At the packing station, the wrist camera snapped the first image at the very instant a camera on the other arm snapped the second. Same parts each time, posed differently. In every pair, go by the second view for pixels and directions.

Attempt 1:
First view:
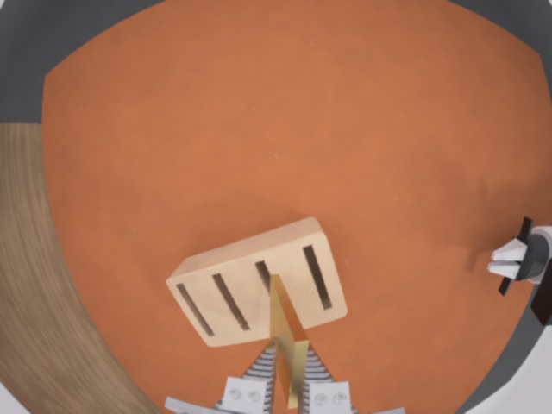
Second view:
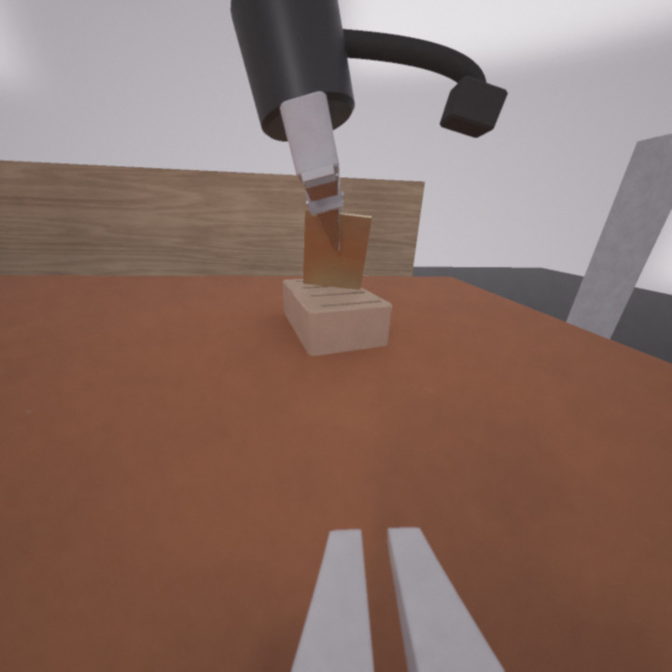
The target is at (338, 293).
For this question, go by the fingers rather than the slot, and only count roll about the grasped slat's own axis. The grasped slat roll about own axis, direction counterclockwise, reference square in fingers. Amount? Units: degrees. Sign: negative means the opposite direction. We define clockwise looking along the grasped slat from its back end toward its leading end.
0
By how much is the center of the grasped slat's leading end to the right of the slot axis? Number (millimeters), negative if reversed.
-6.8
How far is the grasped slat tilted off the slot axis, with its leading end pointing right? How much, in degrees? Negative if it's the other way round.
-4

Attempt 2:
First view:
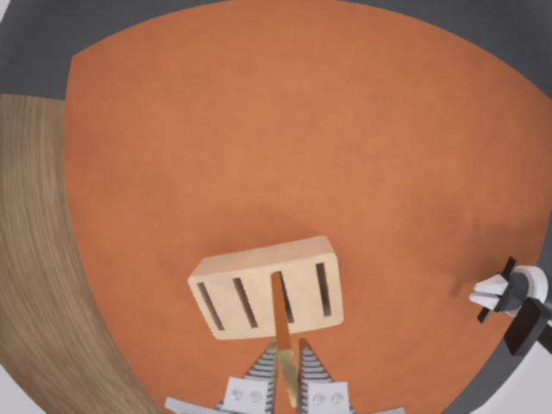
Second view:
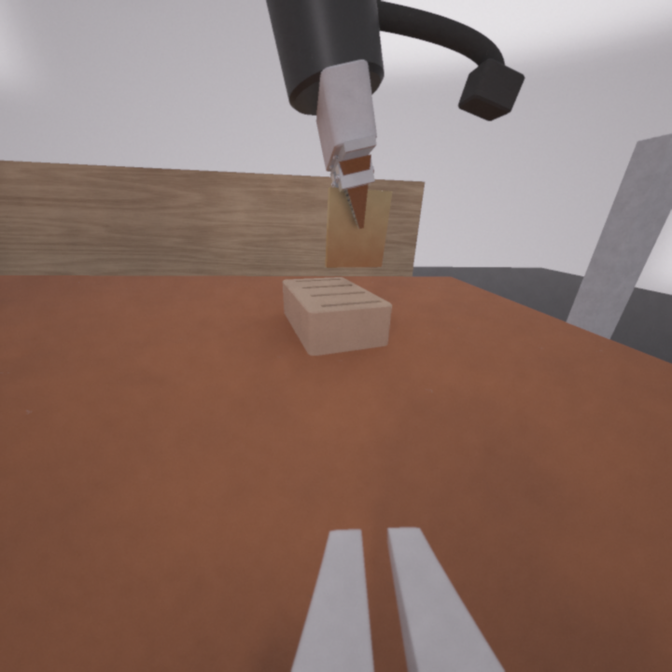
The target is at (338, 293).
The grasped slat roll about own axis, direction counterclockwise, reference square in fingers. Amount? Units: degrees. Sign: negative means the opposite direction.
10
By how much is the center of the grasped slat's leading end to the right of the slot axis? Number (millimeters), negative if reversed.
13.2
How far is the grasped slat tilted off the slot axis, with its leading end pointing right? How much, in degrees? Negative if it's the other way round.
-2

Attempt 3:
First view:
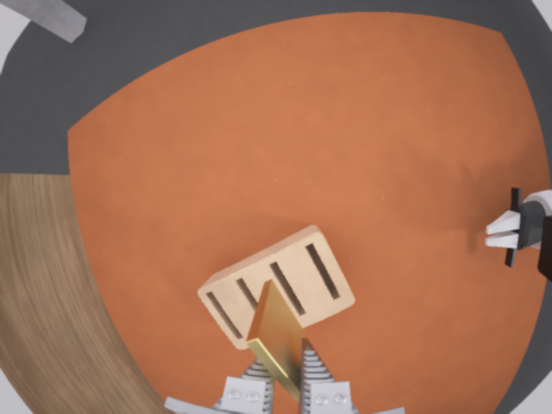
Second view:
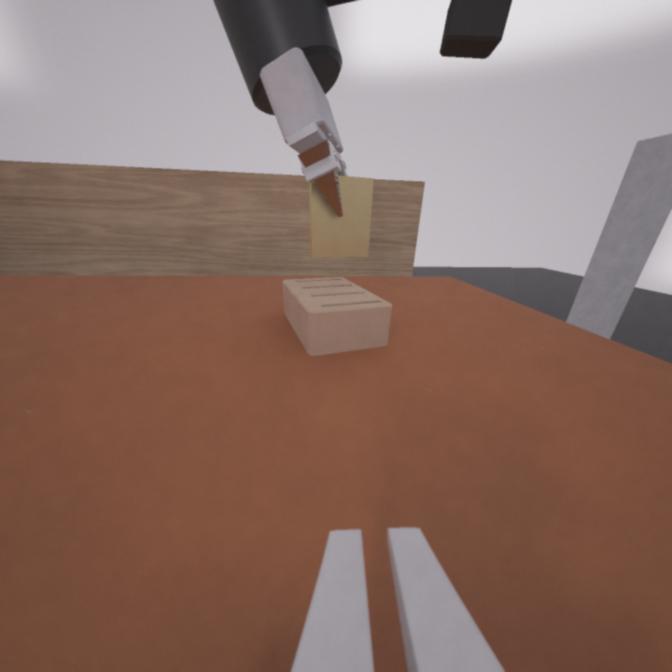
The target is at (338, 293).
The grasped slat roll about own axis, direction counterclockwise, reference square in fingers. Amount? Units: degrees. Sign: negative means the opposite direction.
30
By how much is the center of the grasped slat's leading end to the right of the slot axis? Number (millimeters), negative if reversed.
0.0
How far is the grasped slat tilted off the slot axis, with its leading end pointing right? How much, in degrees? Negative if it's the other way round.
0

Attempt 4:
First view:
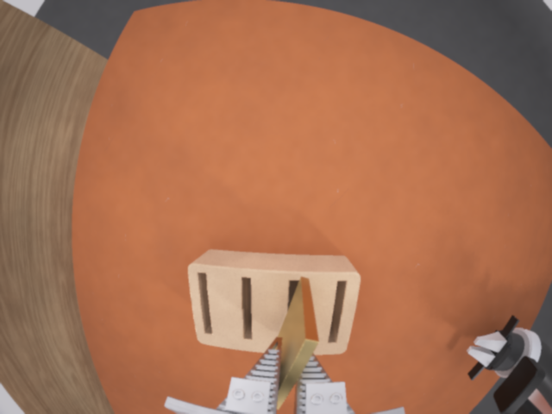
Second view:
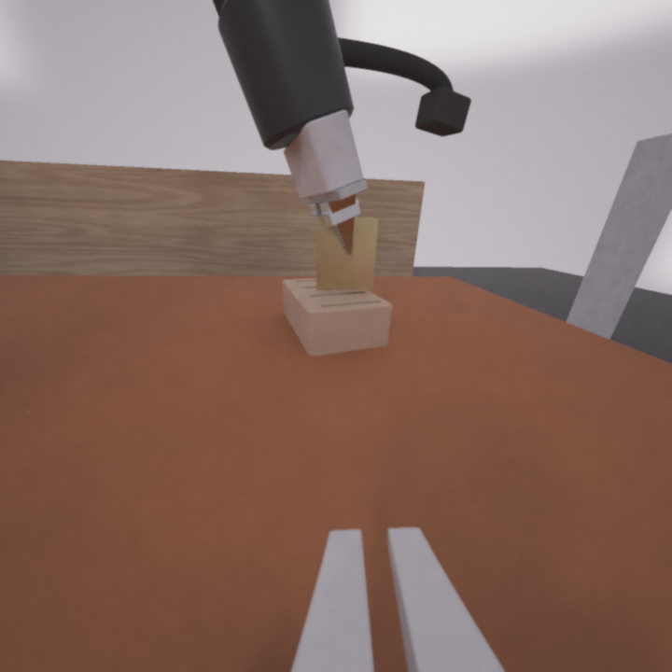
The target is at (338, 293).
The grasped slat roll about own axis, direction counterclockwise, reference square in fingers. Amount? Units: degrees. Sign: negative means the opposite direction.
-15
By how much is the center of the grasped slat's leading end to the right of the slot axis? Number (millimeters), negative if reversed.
5.3
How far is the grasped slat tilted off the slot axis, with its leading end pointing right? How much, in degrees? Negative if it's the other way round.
0

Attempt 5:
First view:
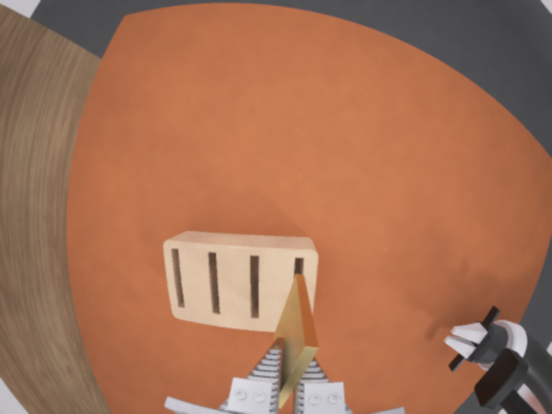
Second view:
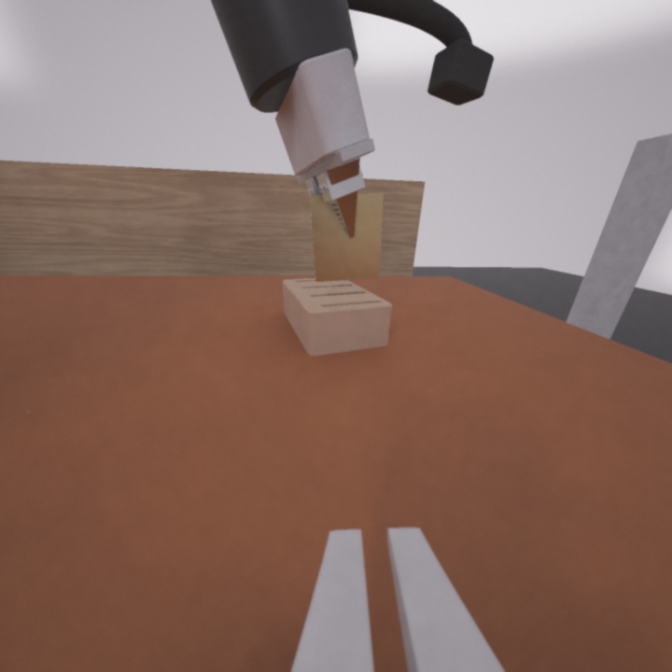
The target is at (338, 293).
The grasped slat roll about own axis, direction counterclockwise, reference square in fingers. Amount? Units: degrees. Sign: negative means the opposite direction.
-14
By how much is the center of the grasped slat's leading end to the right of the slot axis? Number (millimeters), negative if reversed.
7.2
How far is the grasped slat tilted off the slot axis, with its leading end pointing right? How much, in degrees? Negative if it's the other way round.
3
